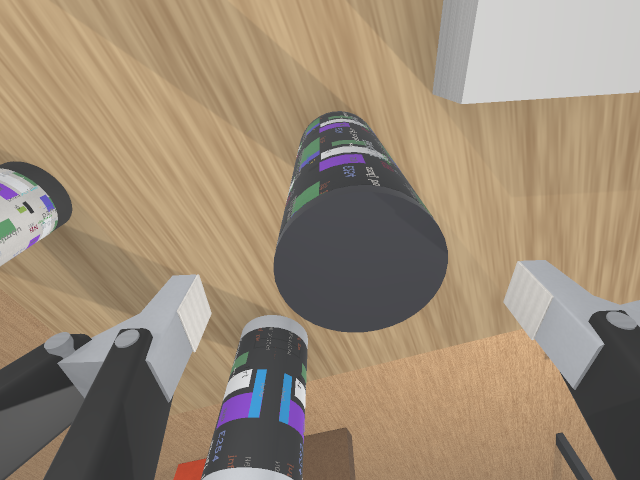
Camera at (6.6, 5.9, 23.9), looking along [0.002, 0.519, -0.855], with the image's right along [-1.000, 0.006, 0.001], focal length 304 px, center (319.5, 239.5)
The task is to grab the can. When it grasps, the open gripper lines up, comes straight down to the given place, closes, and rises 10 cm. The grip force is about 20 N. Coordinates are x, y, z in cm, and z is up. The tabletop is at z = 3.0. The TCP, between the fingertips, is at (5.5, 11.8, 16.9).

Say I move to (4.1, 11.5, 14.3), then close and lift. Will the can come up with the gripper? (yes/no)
yes
